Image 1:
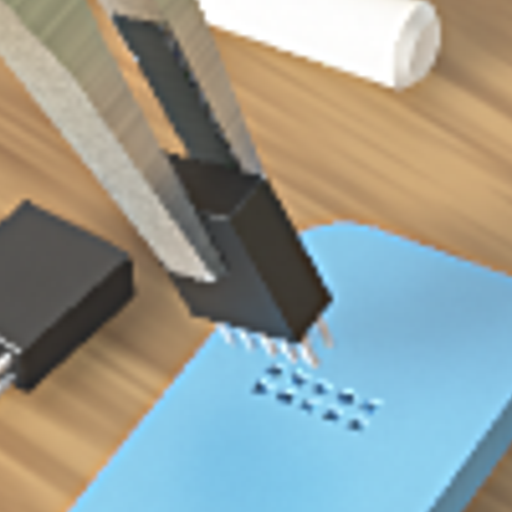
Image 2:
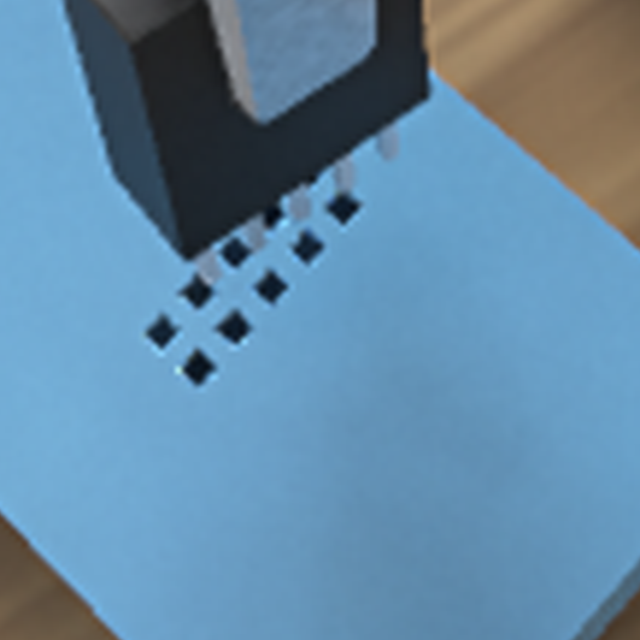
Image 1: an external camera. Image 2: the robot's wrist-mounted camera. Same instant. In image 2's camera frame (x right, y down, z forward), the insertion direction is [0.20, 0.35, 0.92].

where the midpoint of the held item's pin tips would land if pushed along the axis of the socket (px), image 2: (308, 220)
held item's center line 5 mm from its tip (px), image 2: (276, 151)
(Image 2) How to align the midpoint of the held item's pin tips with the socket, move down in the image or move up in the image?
down
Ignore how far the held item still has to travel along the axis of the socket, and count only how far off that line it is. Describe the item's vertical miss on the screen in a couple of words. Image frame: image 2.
Too far up
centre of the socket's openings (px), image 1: (316, 396)
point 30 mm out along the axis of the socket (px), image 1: (305, 227)
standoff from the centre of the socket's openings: 7 mm
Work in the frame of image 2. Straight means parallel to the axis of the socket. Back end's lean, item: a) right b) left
a
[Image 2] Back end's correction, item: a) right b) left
b
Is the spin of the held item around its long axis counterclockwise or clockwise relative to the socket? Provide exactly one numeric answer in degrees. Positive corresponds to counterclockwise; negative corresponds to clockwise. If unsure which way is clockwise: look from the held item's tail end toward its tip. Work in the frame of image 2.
-7
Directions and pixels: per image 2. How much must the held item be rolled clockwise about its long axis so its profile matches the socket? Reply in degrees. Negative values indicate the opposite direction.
-7
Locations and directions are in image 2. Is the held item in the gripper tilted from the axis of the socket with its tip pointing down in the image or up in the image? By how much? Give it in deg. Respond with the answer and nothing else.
18° down
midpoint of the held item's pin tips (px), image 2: (284, 195)
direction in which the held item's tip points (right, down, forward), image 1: [0.38, 0.70, 0.61]
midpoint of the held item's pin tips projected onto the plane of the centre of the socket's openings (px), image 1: (285, 381)
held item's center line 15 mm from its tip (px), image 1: (237, 263)
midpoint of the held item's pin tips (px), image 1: (282, 343)
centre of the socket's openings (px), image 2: (252, 270)
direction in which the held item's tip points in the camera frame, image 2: [0.08, 0.63, 0.77]
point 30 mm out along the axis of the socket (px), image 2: (123, 156)
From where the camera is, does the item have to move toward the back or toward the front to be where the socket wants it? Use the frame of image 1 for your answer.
front
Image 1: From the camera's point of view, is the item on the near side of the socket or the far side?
The far side.
